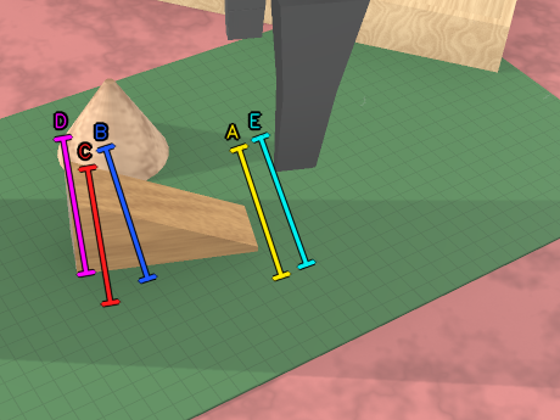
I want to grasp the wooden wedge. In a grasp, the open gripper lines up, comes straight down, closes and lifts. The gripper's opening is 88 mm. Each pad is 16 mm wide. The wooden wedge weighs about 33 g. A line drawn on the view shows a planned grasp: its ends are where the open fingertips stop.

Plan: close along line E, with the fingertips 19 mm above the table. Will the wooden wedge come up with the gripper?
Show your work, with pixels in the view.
Open fingertips: [260, 137] and [306, 264]
Way in: clear.
Between the pads: nothing. They close 38 mm to the side of it.
Answer: No.
